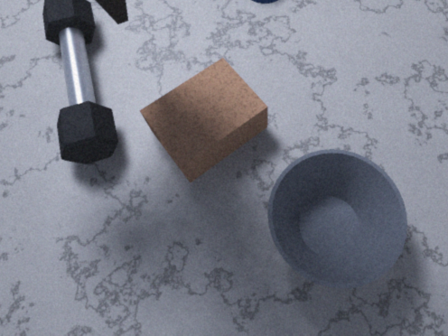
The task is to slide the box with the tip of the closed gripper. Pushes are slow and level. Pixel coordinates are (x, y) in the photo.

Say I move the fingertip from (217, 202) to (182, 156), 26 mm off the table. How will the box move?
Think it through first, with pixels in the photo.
In the photo, it goes mostly up.
The center of mass is at (206, 119).
The push's line passes left of the center of mass.
Pushing up, left of the center of mass, turns it clockwise.
Answer: It slides, and turns clockwise by about 20° (seen from above).
